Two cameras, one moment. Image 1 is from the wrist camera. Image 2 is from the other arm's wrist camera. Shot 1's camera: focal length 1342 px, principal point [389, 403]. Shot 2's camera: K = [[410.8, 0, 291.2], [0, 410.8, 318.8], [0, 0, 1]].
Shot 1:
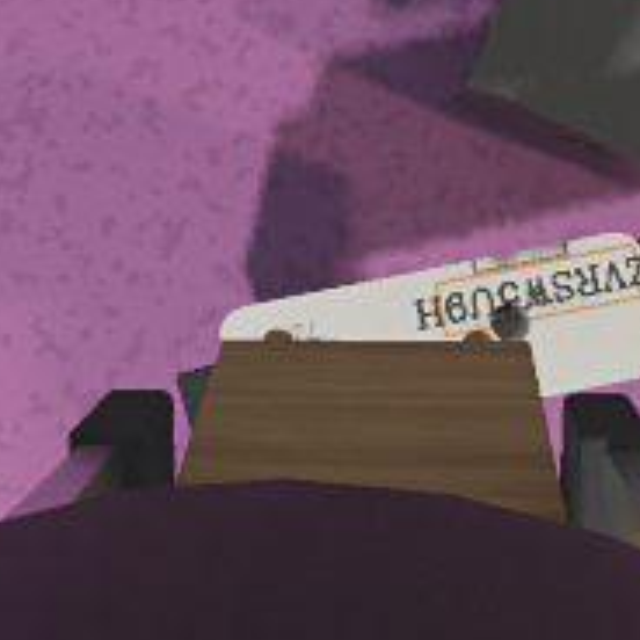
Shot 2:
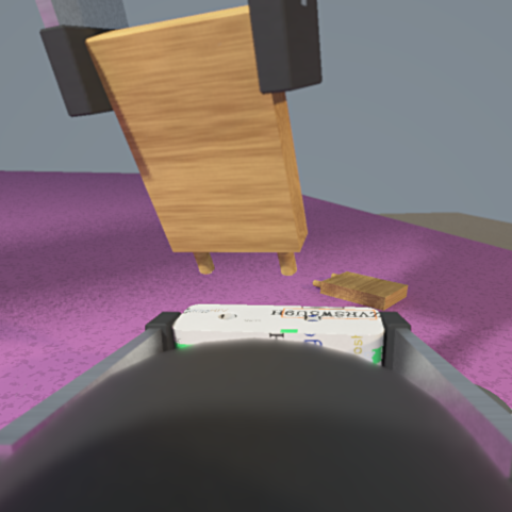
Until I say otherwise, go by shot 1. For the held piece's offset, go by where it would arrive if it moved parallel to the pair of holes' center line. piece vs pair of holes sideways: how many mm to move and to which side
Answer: 7 mm, right
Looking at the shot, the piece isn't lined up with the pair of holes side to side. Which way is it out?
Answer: Left
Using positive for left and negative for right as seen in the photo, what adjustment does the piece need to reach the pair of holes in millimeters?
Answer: -7 mm
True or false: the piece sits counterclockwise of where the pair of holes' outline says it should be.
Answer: False.
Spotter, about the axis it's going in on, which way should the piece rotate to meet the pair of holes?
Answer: Counterclockwise
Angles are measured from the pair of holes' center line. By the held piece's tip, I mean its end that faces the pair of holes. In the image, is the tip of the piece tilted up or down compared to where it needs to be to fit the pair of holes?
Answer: up
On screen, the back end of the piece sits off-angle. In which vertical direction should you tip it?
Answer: Up
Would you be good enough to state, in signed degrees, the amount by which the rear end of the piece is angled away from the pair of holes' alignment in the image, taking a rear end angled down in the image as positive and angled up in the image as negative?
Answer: +21°
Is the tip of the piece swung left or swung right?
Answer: It's swung right.
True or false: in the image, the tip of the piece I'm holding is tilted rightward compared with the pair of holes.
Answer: True
